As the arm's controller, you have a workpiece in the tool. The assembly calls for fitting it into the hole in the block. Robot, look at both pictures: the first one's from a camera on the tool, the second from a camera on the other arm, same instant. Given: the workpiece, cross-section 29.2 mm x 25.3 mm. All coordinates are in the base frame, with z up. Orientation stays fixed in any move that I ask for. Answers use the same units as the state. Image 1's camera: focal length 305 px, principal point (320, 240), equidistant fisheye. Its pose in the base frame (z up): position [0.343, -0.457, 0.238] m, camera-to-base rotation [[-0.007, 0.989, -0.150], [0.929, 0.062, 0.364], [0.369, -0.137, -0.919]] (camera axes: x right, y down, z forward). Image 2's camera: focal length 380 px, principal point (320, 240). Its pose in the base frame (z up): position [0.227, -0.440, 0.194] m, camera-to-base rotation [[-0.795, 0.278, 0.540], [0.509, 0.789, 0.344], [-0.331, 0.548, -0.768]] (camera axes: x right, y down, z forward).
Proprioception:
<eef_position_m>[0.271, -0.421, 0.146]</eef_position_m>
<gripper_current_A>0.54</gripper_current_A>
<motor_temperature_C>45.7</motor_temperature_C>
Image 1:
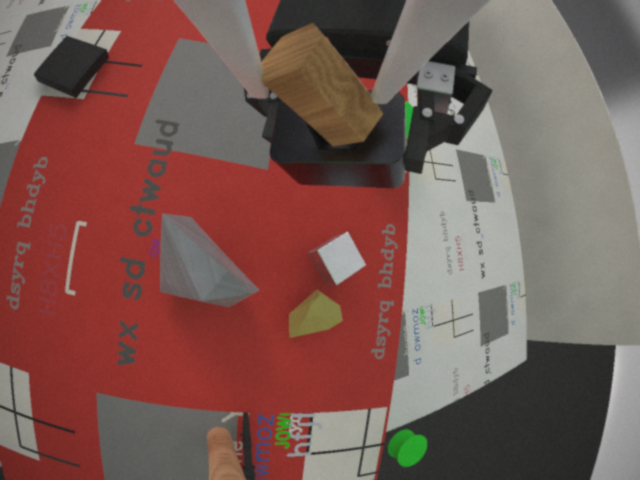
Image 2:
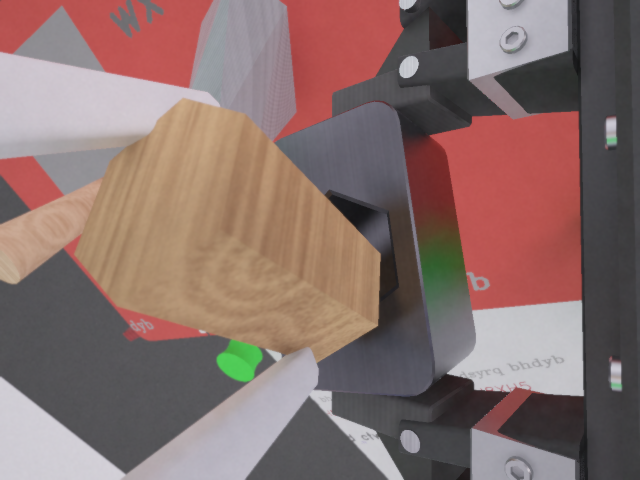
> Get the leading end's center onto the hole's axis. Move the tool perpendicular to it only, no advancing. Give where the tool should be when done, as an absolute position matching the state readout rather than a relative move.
[0.269, -0.426, 0.142]
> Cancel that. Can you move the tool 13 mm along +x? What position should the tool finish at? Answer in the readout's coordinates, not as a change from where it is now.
[0.284, -0.421, 0.146]
